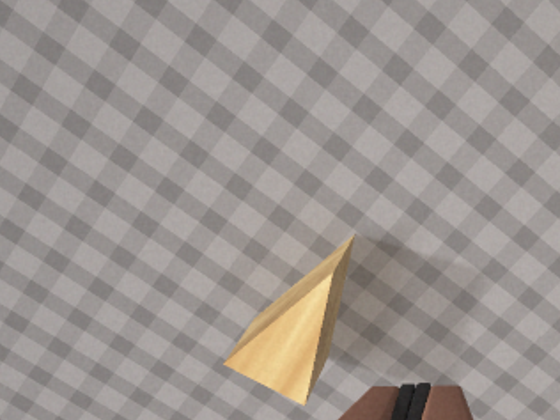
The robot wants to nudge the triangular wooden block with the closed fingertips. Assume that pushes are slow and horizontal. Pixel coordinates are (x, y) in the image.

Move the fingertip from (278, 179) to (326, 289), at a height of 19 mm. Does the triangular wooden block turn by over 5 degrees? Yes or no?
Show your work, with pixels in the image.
In the image, it goes mostly down.
The center of mass is at (299, 326).
The push's line passes right of the center of mass.
Pushing down, right of the center of mass, turns it clockwise.
Answer: Yes
